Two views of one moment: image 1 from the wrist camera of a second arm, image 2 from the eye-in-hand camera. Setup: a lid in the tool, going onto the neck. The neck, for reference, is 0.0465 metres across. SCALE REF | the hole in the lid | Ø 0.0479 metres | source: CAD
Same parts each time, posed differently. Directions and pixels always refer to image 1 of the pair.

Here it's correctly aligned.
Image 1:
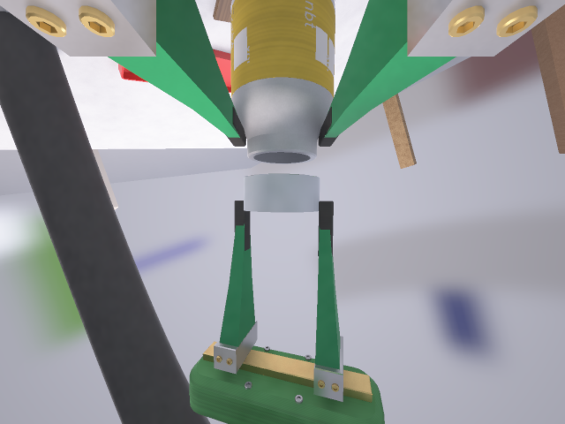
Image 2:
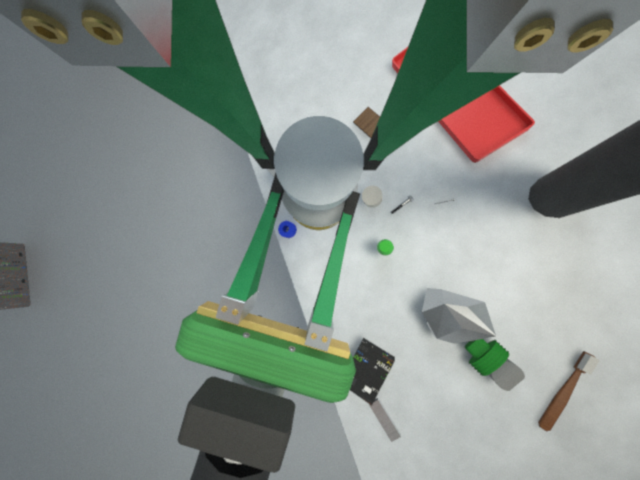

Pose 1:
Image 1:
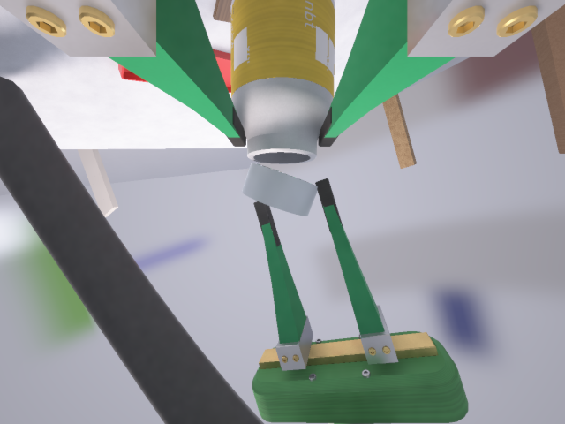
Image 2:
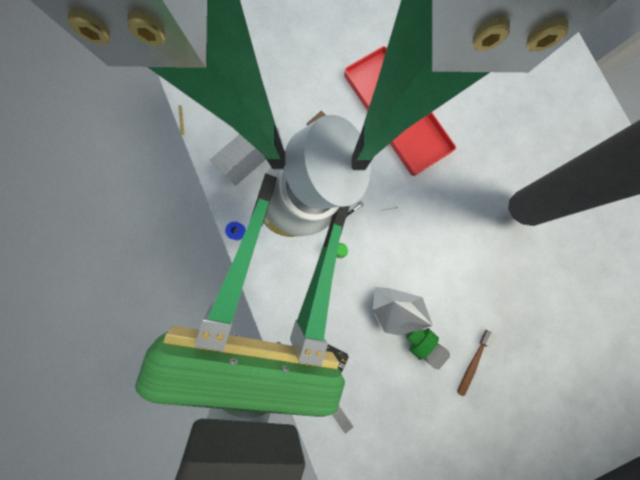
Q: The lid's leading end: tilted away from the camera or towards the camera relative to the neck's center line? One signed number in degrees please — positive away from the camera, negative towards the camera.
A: -5
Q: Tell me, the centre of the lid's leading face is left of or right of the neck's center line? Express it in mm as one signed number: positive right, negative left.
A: 2
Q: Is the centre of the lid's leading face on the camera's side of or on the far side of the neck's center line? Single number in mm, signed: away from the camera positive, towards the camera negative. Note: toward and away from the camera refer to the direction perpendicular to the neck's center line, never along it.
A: 9
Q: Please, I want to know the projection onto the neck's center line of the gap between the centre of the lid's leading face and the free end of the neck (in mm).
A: 10 mm

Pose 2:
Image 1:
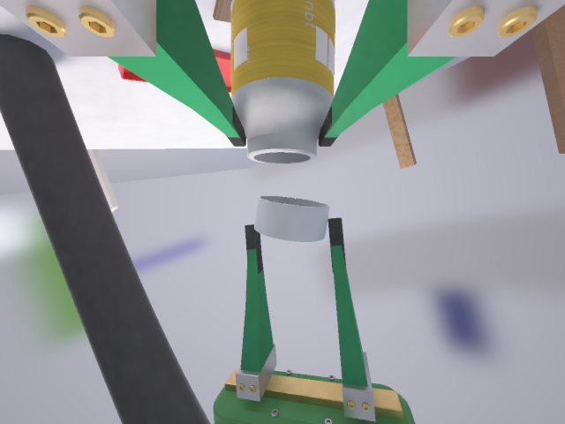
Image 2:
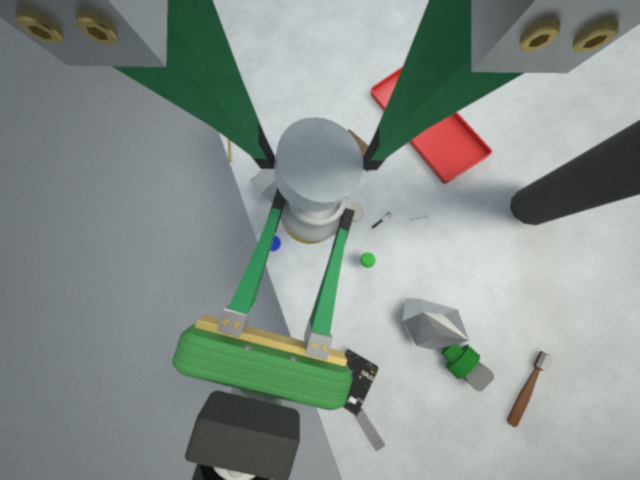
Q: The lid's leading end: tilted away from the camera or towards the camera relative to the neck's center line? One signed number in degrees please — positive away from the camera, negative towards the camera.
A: -6
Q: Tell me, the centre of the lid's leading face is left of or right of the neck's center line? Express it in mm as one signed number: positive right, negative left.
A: 8
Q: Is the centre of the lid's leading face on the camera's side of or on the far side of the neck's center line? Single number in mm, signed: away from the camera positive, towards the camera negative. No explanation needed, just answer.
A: 5
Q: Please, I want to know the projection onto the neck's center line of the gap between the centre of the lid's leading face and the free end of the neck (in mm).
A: 29 mm

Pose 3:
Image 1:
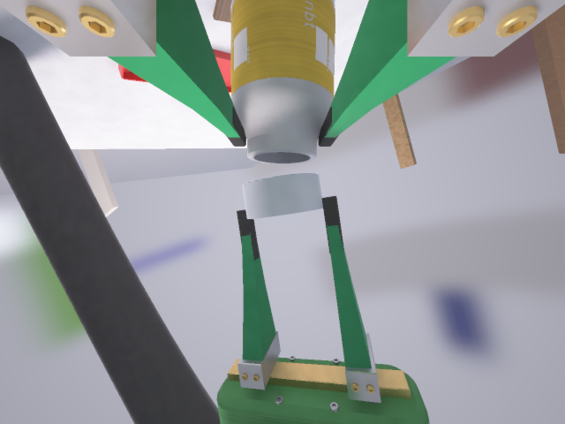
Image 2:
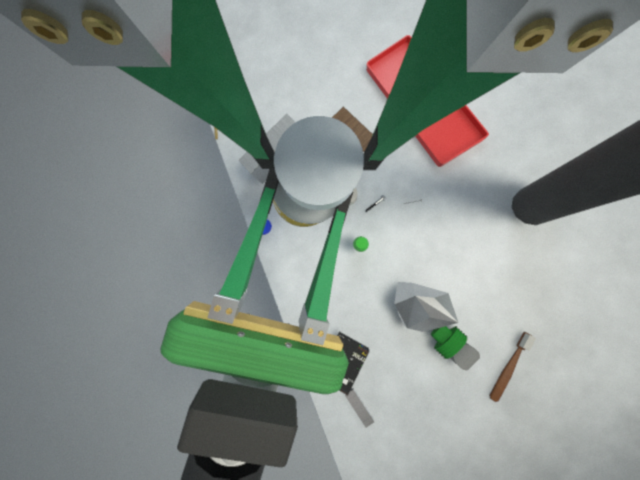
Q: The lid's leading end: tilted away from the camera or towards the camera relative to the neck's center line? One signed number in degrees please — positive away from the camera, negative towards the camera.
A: 2
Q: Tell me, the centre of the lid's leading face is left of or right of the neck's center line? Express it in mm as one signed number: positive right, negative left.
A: -1
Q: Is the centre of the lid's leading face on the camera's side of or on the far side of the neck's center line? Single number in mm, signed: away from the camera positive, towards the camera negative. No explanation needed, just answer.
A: -2
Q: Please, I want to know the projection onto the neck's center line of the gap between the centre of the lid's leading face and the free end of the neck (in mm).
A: 15 mm

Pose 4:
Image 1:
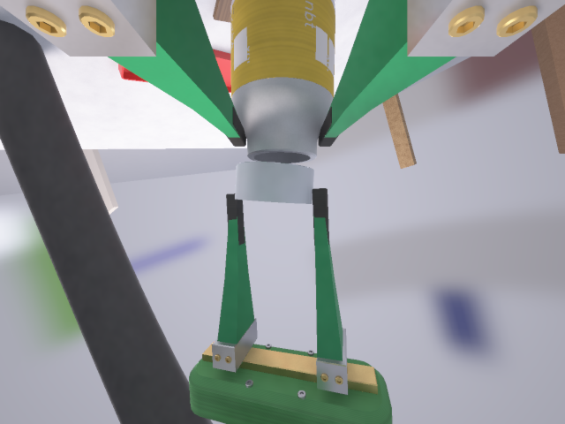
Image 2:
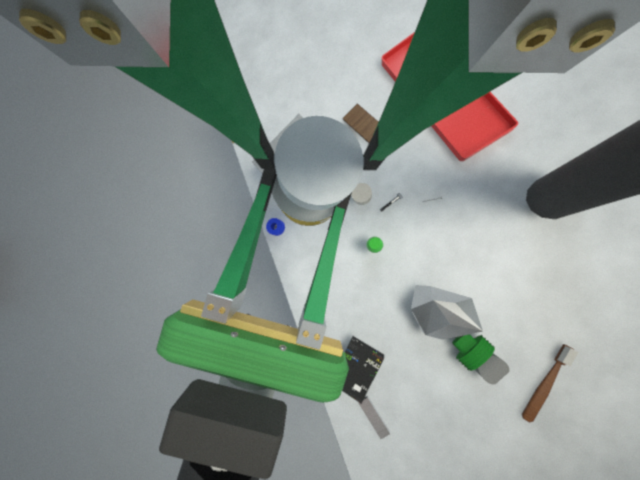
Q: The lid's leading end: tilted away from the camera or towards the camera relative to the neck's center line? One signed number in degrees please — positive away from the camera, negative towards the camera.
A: -1
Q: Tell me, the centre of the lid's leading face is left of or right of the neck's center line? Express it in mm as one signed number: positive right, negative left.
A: -4
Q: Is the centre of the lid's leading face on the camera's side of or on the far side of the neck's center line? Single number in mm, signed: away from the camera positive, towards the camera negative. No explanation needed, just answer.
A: -3
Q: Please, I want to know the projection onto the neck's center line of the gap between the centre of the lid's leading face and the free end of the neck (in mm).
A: 7 mm
